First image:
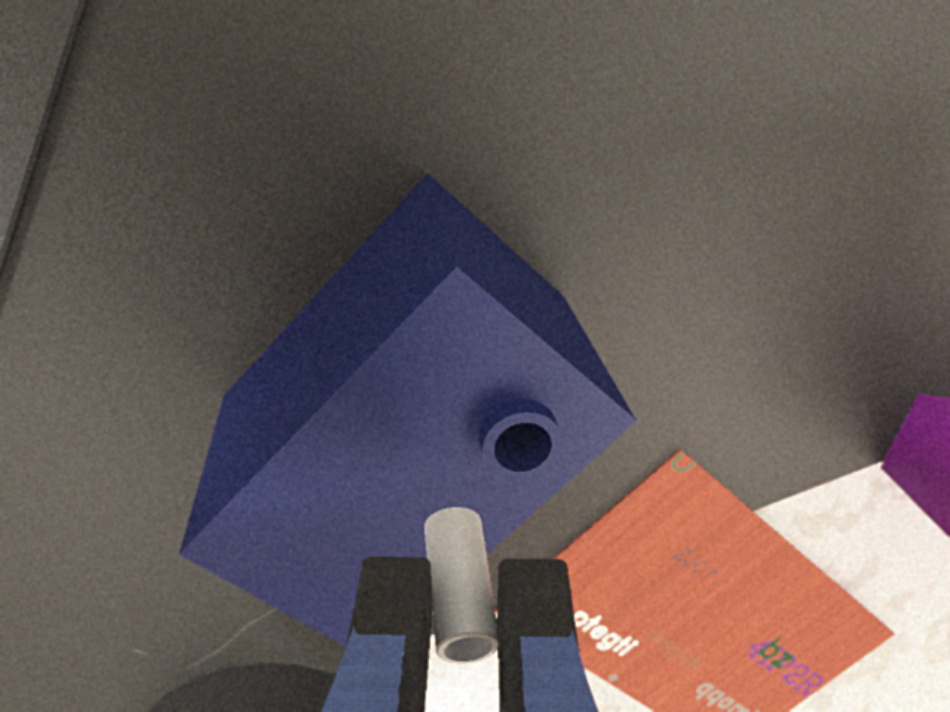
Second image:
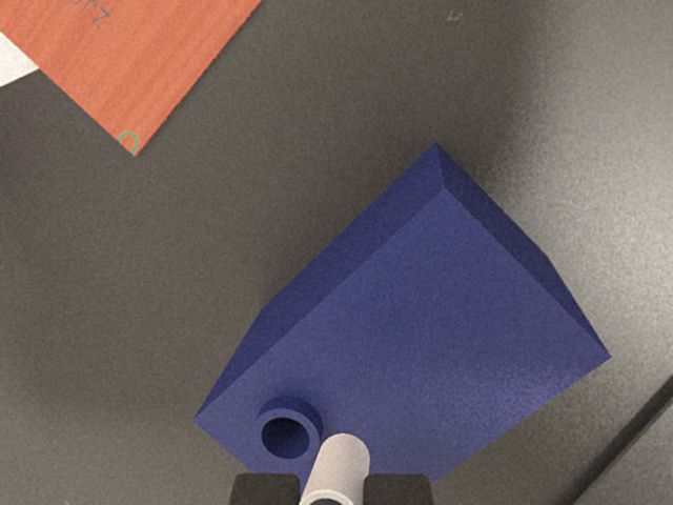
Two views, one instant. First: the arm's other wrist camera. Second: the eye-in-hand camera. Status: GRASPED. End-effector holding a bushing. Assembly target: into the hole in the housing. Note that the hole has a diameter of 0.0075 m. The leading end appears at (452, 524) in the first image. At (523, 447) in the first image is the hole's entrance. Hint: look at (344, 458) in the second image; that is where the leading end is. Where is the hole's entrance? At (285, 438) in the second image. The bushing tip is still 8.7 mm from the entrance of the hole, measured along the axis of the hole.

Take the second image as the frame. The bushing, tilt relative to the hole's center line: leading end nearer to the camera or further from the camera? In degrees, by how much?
Further, 15.0°
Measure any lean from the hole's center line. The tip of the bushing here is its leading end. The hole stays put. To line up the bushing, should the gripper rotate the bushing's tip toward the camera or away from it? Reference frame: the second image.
Rotate the tip 15.0° toward the camera.
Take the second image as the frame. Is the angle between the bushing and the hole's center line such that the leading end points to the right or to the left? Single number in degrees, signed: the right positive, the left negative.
3.3
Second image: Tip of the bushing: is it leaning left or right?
Right.
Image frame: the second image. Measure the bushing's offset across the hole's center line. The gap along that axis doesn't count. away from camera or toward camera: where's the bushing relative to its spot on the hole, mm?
toward camera, 6.5 mm
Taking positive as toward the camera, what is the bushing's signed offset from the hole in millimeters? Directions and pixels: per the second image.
+6.5 mm
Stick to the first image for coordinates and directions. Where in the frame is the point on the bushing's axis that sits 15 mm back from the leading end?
(467, 642)
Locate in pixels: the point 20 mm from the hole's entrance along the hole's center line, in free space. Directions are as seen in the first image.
(558, 553)
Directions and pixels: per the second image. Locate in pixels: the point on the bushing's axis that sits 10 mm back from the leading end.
(334, 495)
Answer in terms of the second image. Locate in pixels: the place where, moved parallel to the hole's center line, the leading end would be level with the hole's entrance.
(351, 419)
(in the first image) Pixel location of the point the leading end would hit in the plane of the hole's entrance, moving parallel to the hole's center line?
(445, 481)
